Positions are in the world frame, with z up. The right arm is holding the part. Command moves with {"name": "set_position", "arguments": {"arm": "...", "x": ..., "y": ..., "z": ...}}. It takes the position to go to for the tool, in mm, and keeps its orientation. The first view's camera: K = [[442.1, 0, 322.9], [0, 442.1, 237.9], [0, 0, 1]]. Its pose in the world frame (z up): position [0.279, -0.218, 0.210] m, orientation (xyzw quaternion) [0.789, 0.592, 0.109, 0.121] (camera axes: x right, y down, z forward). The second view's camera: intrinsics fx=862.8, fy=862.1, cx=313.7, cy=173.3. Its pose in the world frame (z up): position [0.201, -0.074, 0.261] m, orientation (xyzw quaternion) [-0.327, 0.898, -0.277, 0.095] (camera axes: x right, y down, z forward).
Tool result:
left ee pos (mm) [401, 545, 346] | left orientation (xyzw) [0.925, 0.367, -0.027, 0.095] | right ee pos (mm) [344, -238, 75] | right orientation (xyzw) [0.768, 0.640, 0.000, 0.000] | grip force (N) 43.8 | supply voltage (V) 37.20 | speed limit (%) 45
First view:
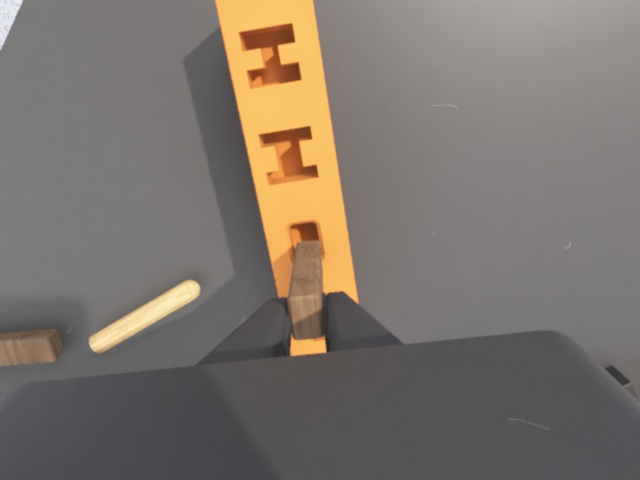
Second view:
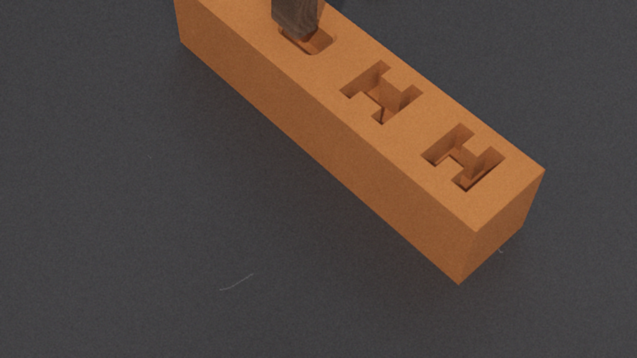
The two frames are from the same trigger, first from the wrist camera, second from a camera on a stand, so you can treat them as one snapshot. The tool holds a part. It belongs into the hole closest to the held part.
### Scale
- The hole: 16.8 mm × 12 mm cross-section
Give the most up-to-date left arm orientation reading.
[0.925, 0.367, -0.027, 0.095]
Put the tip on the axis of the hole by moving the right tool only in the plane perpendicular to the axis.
{"name": "set_position", "arguments": {"arm": "right", "x": 338, "y": -238, "z": 75}}
